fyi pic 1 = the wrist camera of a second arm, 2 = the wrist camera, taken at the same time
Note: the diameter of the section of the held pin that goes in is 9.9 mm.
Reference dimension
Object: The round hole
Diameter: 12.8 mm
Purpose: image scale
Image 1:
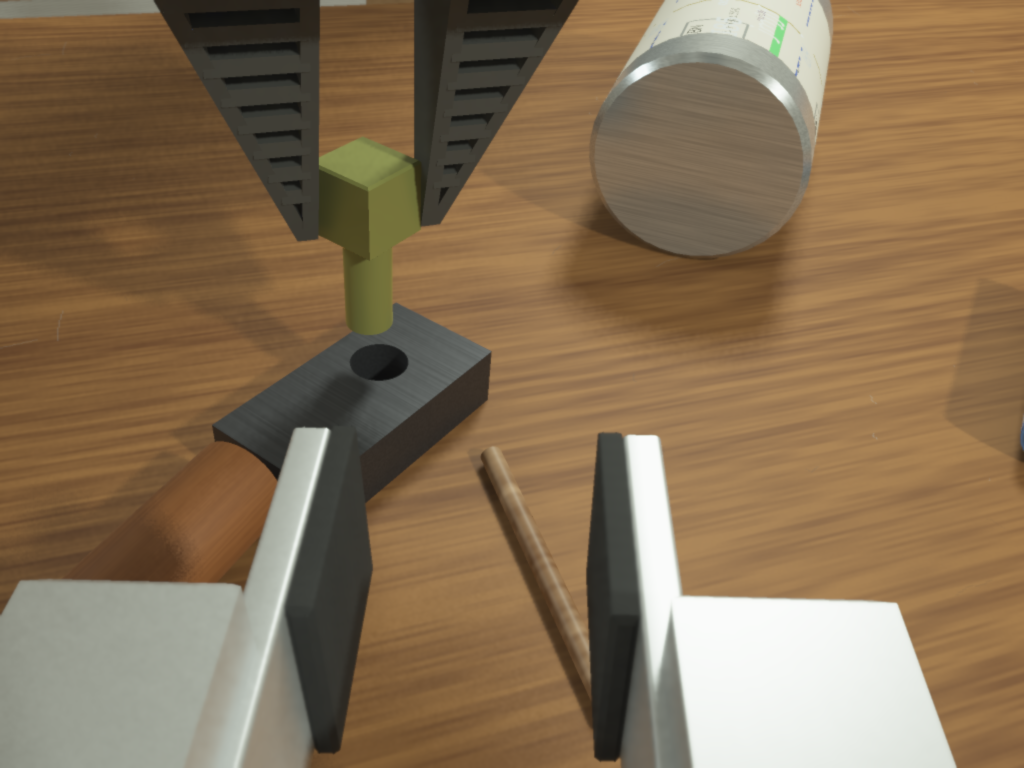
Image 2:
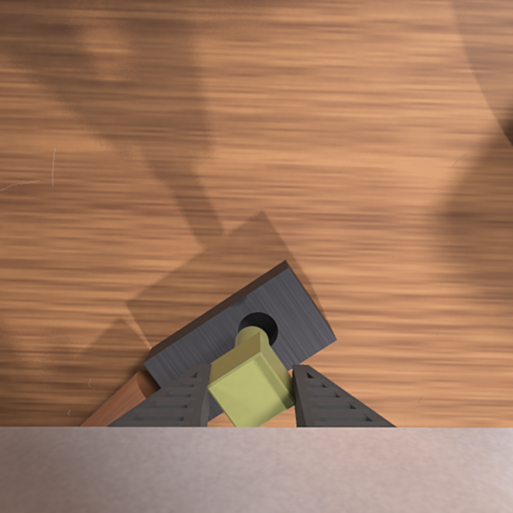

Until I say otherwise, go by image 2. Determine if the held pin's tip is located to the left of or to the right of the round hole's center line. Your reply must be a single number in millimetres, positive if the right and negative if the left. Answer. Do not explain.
-1.9

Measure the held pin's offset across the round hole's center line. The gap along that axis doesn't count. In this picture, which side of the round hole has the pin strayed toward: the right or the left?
It has strayed toward the left.

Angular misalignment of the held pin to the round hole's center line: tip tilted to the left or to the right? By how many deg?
0°

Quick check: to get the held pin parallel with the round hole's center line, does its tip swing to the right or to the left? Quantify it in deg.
0°
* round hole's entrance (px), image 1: (379,362)
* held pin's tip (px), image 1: (369,320)
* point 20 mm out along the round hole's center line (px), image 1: (377,286)
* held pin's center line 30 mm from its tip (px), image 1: (366,194)
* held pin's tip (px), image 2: (251,342)
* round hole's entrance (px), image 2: (258,331)
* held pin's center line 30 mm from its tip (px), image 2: (251,383)
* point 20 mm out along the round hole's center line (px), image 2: (258,353)
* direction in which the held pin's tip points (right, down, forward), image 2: [-0.01, -0.17, 0.99]
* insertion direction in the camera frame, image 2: [-0.01, -0.17, 0.99]
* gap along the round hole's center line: 11.4 mm
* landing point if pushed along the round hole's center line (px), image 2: (252,330)
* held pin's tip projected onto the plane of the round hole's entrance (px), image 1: (370,362)

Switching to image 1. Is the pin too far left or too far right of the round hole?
left

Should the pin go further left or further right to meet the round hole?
right
